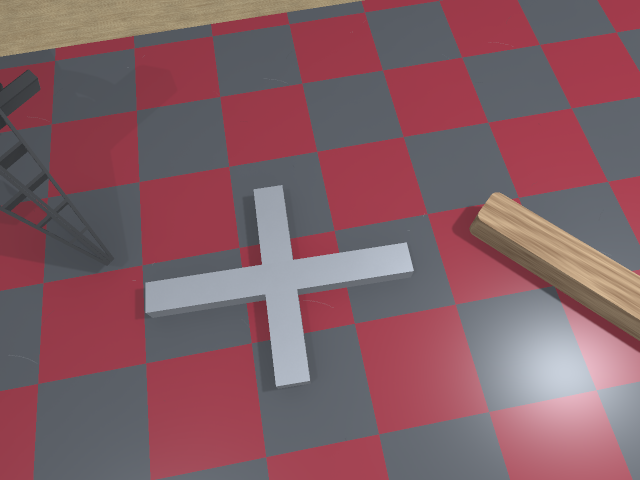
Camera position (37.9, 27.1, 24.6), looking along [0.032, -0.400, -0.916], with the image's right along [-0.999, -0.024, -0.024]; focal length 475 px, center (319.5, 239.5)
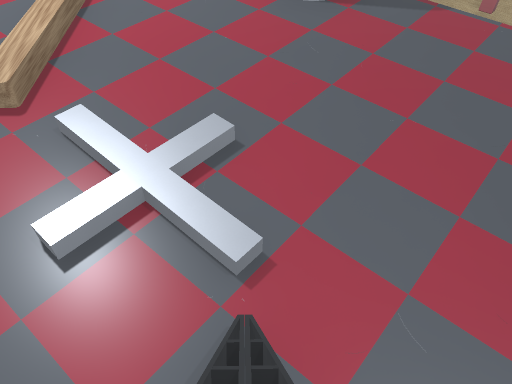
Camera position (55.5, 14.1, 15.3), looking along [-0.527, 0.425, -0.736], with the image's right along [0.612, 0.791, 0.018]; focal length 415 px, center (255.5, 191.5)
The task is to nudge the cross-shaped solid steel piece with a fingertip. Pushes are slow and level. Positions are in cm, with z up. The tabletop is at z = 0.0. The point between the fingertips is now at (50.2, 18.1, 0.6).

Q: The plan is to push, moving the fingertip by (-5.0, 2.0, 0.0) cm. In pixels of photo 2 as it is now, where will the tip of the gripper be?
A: (214, 220)

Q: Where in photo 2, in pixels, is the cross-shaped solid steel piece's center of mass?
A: (146, 176)

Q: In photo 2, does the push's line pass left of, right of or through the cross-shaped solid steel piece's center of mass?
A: Right of it

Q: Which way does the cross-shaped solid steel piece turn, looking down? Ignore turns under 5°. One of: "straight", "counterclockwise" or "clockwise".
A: counterclockwise

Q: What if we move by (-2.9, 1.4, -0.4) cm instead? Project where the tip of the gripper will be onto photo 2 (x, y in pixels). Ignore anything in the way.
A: (231, 263)

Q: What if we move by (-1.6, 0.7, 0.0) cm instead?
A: (235, 287)
